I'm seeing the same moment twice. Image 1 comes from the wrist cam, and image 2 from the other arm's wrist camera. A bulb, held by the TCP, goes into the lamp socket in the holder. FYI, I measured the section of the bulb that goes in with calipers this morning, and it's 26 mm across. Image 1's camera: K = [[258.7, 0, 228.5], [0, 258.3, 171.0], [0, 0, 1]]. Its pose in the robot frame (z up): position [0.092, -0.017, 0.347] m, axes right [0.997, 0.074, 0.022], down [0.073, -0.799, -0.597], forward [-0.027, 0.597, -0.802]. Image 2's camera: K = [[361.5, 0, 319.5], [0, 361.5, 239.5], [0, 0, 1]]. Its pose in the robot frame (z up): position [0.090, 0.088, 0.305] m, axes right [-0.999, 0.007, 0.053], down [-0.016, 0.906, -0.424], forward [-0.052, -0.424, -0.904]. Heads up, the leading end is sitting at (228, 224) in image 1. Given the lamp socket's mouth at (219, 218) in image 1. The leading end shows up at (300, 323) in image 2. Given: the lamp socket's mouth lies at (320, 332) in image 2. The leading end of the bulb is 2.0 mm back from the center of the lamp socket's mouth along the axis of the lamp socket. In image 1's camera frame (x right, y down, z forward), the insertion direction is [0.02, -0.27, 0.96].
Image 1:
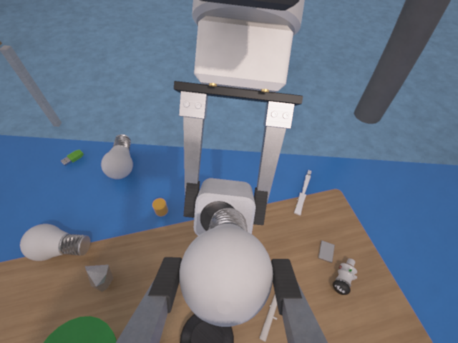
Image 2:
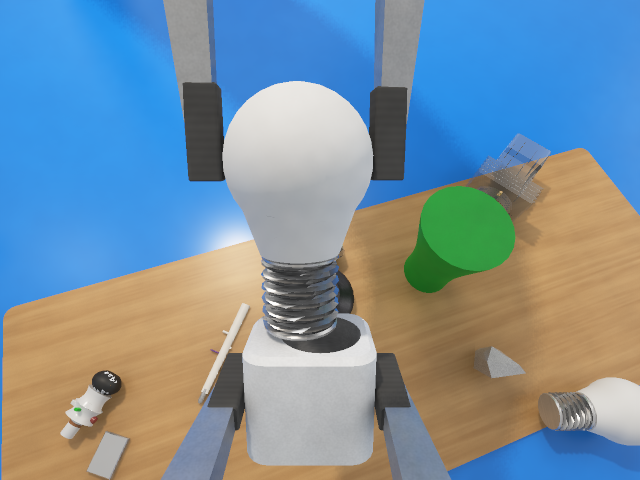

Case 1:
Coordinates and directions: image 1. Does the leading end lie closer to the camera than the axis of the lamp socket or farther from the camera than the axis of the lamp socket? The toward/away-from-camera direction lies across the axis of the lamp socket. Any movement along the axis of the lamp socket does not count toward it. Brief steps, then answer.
Image 1: leading end at (228, 224), lamp socket at (219, 218)
Image 2: leading end at (300, 323), lamp socket at (320, 332)
Let g be the gap along the axis, d the offset away from image 1's camera, and s the offset to the right in image 1
s ≈ 6.8 mm
In image 1 it looks 2.9 mm out along the axis: 0.44 g + 0.9 d - 0.04 s = 2.9
In image 2 it looks 2.8 mm out along the axis: 0.89 g + 0.45 d - 0.01 s = 2.8
Solving: g = 1.9 mm, d = 2.6 mm
Answer: Farther
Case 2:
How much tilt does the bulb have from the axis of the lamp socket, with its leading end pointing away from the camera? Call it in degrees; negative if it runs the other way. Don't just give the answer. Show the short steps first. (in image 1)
Leading end at (228, 224)
50 mm back along its center line: (226, 267)
If it were straight, that would be at (226, 269)
The difference has a component of 2.2 px closer to the camera
At about 1.68 px/mm, that's 2.2 / 1.68 = 1.3 mm
Its rear end leans asin(1.3 / 50) = 1° that way, so its leading end points farther from the camera
Answer: 1
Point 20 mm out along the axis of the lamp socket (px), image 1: (217, 233)
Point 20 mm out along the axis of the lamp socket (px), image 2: (320, 276)
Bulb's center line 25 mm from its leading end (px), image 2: (299, 254)
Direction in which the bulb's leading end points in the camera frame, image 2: [0.00, 0.97, 0.24]
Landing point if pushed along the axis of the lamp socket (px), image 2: (300, 329)
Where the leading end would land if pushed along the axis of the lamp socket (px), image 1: (228, 222)
